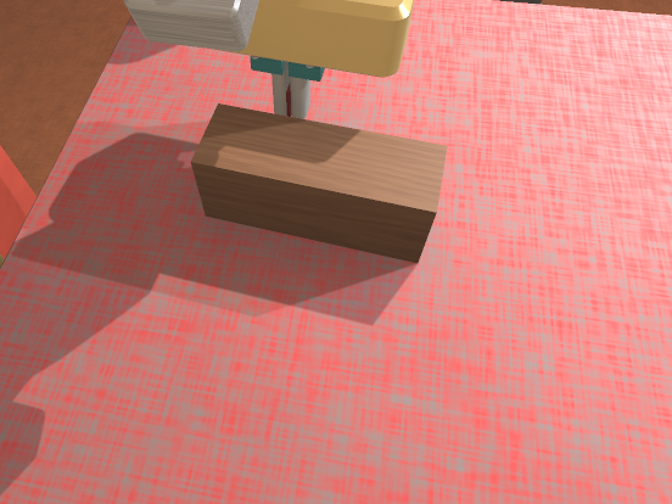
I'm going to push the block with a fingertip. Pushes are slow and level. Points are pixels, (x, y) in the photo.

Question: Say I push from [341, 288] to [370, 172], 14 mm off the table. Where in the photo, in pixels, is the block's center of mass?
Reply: [318, 183]

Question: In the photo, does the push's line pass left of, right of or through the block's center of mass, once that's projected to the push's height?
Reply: Right of it

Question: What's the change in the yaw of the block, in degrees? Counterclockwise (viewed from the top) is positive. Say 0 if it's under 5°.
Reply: 42
